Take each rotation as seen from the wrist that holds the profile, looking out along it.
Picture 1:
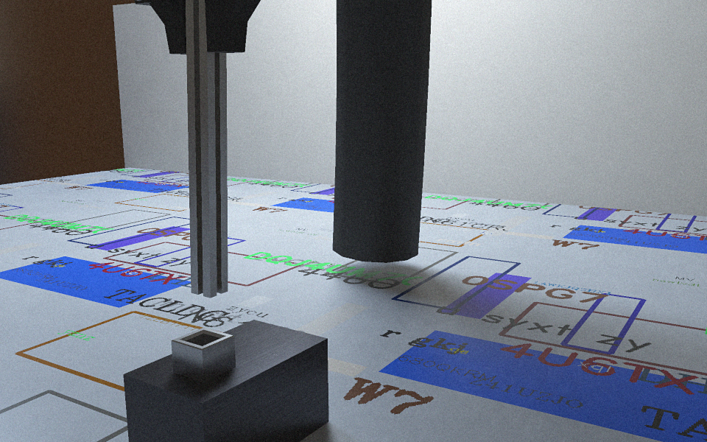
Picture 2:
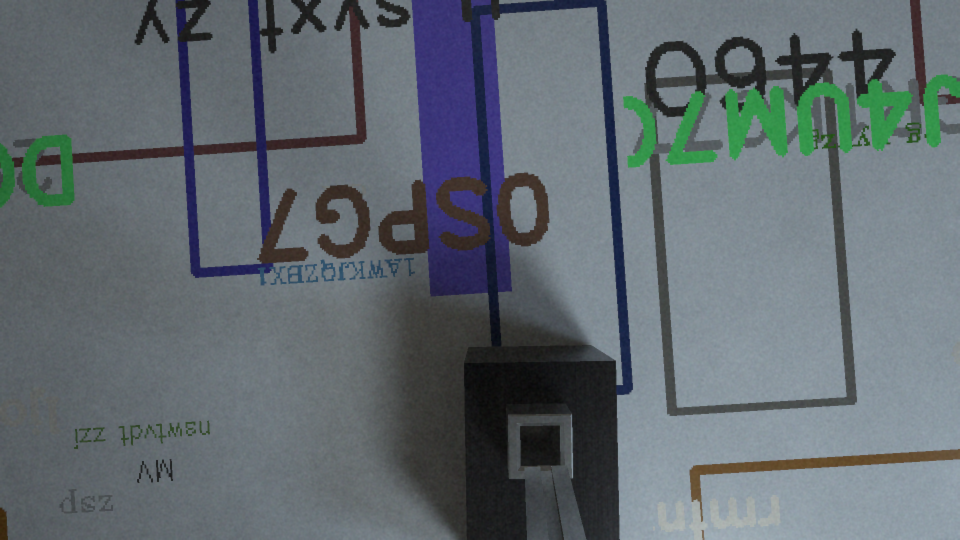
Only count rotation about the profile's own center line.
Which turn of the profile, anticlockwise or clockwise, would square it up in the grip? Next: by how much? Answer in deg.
3° clockwise
